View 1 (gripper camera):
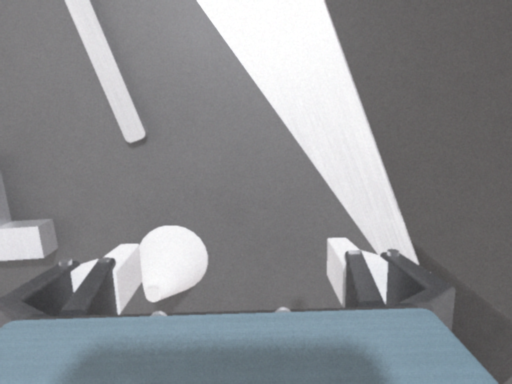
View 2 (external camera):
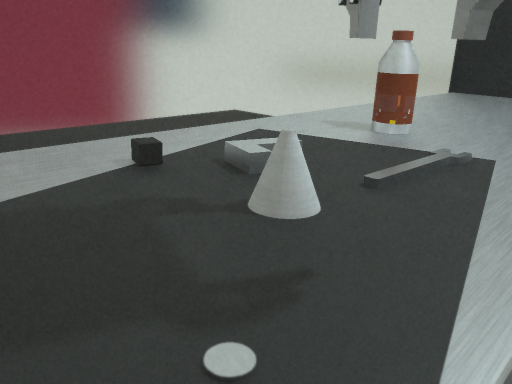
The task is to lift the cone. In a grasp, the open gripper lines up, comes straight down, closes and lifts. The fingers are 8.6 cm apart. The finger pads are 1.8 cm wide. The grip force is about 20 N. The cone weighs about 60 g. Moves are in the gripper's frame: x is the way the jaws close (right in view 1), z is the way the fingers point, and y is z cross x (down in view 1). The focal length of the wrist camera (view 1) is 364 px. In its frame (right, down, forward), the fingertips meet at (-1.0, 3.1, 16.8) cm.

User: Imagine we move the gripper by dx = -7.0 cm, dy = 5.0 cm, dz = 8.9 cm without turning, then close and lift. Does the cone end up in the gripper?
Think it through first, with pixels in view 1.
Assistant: Open fingertips: (88, 281) and (206, 277)
Their height above the table: 4.1 cm
Way in: clear.
The fingers overlap it by 2.1 cm from their tips.
Width at the pads: 2.6 cm
Once gripped, the pads press on it about 20° from head-on.
Weight: about 60 g
Center of mass: (167, 268), 0.1 cm horizontally from the middle of where it's gripped
The pads can hold that.
Answer: Yes
